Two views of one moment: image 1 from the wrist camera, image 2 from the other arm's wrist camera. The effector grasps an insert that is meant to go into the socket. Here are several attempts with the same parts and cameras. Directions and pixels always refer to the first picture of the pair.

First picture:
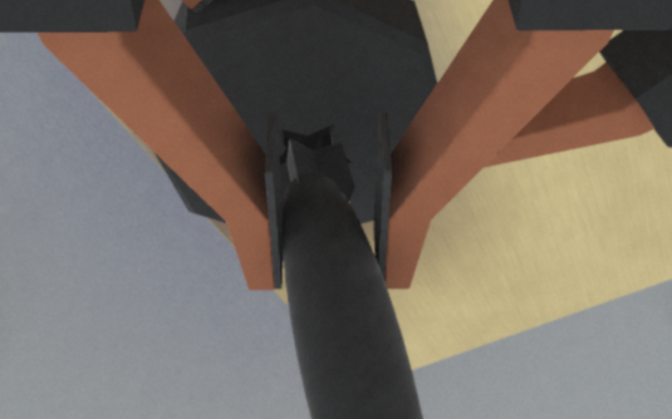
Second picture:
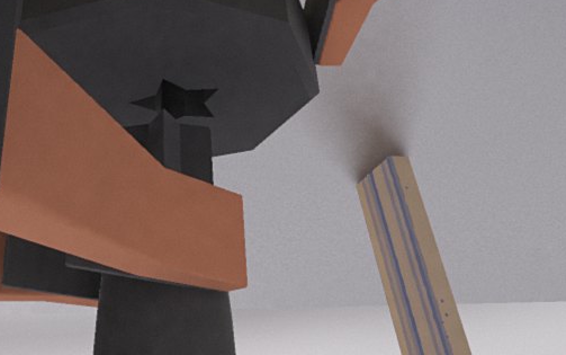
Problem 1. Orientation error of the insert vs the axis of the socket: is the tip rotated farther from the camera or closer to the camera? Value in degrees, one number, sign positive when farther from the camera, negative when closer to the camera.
3.5
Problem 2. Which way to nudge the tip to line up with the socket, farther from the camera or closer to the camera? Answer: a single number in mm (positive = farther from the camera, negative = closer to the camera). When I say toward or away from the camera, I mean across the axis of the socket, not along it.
2.4
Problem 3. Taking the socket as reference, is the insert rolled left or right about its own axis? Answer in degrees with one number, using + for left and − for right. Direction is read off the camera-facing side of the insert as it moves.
-16.5
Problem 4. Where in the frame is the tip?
(307, 169)
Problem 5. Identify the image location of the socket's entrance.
(309, 155)
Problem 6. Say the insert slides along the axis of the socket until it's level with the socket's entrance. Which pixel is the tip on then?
(305, 145)
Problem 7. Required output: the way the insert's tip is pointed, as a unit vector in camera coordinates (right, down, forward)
[-0.17, -0.65, 0.74]

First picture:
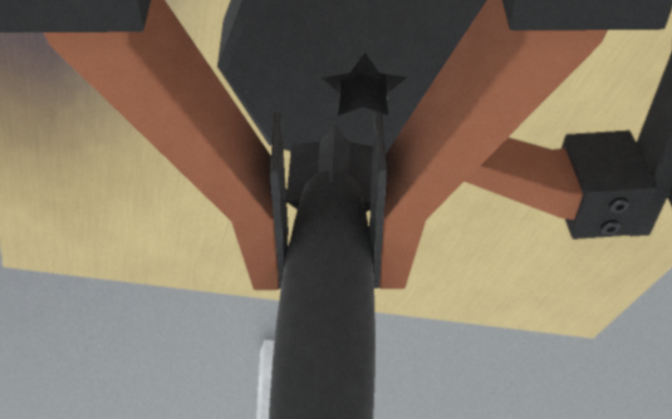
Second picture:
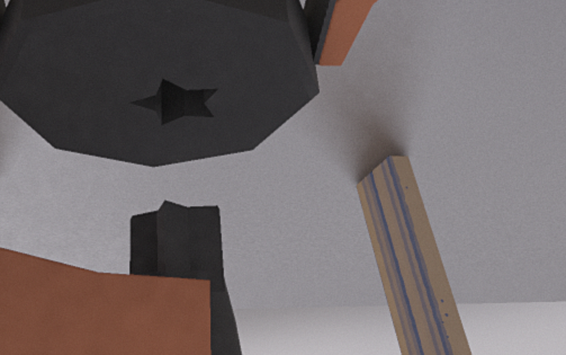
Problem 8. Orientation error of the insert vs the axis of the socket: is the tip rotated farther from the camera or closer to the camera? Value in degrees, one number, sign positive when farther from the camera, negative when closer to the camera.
-0.9
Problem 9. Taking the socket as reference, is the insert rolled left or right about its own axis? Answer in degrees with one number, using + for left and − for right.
0.0
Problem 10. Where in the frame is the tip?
(335, 155)
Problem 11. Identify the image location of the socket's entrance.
(363, 88)
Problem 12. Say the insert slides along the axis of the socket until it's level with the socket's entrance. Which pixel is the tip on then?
(334, 88)
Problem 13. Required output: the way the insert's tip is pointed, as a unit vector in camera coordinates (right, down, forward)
[0.03, -0.78, 0.63]
